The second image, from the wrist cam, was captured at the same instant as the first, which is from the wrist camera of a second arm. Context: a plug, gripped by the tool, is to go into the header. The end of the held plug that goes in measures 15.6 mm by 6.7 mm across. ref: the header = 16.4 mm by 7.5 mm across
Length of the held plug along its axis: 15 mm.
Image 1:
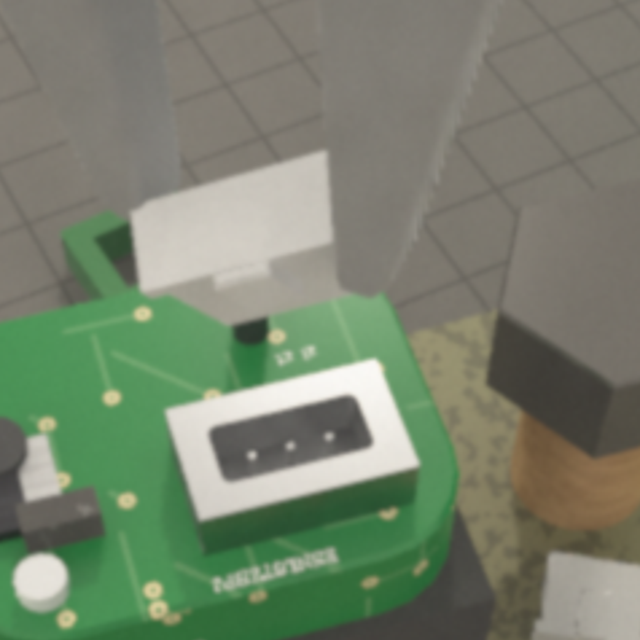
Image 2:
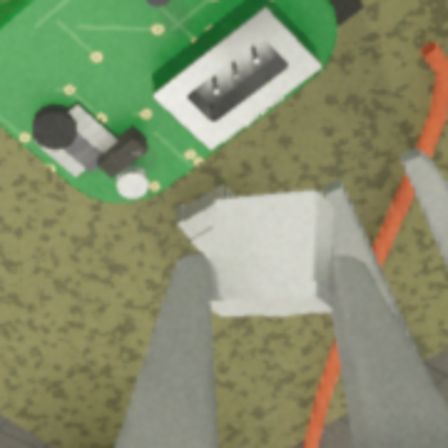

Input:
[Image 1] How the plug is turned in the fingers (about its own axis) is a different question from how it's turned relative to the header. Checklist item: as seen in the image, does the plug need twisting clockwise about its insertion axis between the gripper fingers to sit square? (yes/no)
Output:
Yes
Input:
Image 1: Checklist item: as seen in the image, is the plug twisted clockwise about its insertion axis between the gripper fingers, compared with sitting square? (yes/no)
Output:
No
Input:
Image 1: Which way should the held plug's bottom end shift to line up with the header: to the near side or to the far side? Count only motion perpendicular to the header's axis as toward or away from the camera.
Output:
far side
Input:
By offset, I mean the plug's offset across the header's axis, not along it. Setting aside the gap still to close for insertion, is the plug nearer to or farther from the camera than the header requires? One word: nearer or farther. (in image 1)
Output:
nearer
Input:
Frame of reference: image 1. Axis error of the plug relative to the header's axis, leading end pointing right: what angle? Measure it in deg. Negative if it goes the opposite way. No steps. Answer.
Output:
21
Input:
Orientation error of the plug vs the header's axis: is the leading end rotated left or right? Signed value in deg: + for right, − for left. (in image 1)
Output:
21
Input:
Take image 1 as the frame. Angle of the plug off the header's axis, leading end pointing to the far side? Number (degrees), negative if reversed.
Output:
27
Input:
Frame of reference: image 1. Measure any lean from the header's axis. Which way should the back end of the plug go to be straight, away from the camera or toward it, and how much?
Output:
Away from the camera, 27 degrees.
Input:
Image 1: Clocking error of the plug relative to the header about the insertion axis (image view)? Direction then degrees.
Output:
CW 13 deg
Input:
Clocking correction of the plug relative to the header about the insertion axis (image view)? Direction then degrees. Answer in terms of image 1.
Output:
CCW 13 deg
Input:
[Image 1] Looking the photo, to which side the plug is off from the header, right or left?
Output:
Right
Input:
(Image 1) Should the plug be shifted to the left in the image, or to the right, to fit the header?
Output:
It should be shifted to the left.
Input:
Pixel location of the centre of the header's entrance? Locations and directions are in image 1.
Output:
[290, 437]
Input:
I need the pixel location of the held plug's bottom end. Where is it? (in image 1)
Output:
[301, 270]
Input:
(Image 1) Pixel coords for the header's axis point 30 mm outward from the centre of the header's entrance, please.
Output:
[288, 236]
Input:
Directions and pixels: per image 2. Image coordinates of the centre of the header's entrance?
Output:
[237, 81]
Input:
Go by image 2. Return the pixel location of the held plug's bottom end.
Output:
[273, 202]
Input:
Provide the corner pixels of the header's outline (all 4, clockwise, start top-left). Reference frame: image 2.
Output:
[183, 96], [262, 35], [291, 66], [213, 124]
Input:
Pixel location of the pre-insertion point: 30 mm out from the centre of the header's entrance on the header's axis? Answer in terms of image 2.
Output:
[258, 192]
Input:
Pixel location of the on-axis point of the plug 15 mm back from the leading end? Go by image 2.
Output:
[266, 306]
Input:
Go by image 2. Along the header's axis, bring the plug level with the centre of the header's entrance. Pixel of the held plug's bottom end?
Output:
[251, 93]
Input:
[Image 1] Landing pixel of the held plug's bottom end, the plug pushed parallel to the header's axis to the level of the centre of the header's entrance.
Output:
[301, 462]
